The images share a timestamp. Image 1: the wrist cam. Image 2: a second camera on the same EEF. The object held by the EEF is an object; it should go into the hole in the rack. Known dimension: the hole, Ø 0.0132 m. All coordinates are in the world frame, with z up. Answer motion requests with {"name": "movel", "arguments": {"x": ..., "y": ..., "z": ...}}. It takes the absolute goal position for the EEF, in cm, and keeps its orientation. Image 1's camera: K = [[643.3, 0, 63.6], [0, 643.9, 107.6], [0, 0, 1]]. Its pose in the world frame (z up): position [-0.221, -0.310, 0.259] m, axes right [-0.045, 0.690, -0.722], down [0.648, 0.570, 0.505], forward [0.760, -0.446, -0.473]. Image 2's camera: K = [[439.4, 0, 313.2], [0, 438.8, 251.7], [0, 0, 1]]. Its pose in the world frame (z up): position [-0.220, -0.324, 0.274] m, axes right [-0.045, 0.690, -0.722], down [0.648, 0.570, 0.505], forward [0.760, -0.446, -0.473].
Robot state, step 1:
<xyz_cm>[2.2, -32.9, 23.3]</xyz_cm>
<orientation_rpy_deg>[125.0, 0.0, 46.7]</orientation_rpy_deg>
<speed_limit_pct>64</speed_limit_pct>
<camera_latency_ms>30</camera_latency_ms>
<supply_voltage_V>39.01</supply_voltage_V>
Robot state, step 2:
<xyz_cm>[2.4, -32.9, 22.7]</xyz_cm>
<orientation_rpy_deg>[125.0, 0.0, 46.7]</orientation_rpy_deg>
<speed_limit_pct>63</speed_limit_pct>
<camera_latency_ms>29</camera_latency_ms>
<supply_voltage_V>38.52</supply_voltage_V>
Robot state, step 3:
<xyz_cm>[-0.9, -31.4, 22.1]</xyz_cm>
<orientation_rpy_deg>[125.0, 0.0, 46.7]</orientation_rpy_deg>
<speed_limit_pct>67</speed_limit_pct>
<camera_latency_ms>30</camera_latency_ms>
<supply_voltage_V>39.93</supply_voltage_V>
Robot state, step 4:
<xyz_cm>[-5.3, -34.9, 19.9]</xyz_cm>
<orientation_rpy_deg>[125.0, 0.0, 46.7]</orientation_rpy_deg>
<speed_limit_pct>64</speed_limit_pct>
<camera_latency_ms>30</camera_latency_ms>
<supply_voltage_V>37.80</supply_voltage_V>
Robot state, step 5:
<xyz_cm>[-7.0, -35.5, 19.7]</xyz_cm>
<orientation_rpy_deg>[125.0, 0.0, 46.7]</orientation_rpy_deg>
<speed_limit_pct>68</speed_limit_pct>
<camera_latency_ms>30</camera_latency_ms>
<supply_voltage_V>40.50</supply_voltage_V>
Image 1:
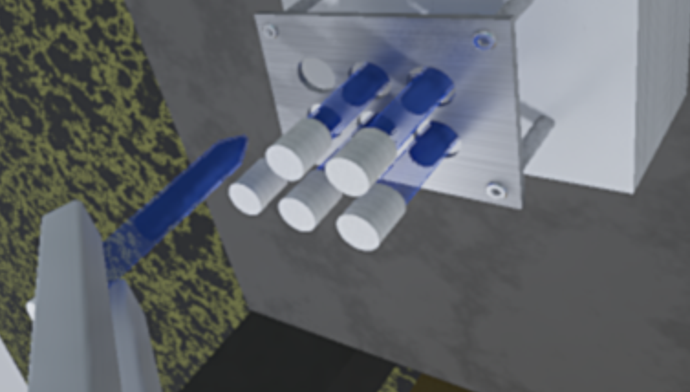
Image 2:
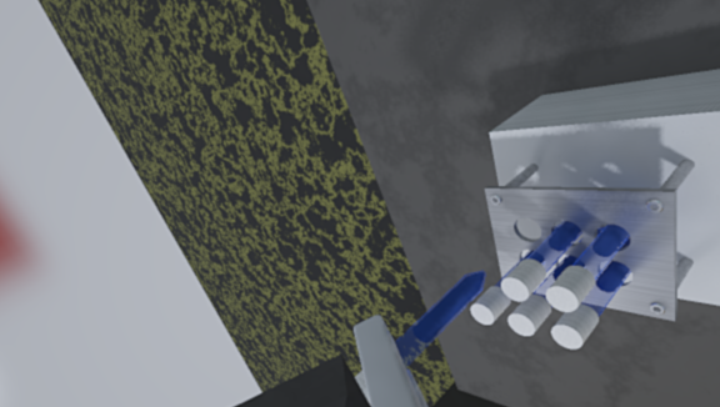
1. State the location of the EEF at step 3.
[-0.9, -31.4, 22.1]
